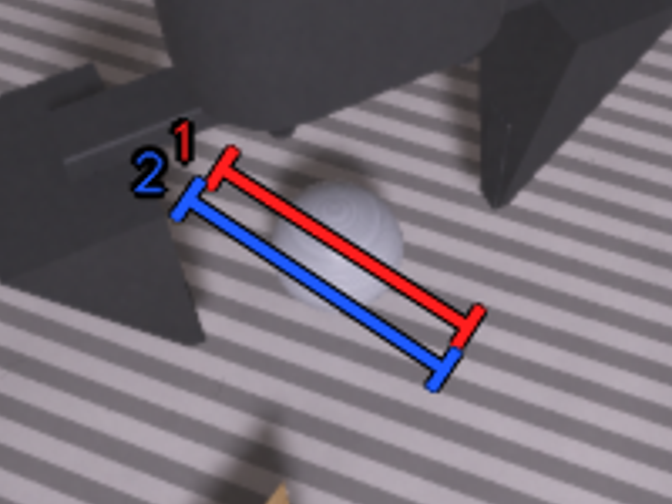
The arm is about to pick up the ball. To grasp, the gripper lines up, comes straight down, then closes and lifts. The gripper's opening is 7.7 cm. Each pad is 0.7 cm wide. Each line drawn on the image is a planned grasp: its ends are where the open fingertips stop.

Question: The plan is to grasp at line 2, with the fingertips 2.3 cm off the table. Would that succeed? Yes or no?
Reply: No
